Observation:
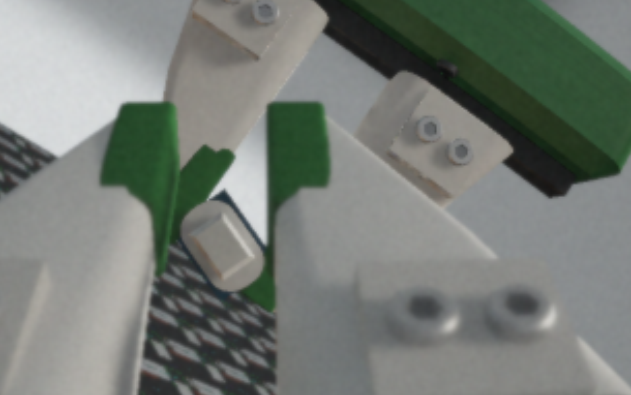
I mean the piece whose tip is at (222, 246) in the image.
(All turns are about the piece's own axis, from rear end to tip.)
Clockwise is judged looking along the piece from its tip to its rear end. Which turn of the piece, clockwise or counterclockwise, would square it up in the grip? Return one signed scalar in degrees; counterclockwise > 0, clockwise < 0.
19.5
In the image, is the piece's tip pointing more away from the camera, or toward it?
Toward
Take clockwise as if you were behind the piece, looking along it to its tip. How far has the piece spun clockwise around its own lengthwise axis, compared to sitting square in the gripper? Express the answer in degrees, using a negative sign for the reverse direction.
-19.5
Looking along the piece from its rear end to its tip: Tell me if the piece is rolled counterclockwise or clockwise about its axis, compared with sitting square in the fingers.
Counterclockwise
